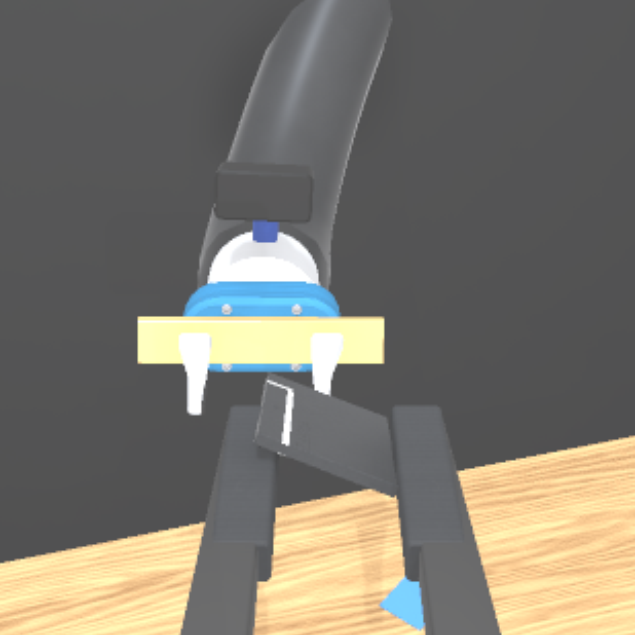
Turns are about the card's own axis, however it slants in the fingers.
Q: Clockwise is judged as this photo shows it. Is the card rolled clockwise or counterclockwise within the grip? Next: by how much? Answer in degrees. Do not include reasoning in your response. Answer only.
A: Clockwise, 21°
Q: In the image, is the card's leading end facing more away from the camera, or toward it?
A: Away
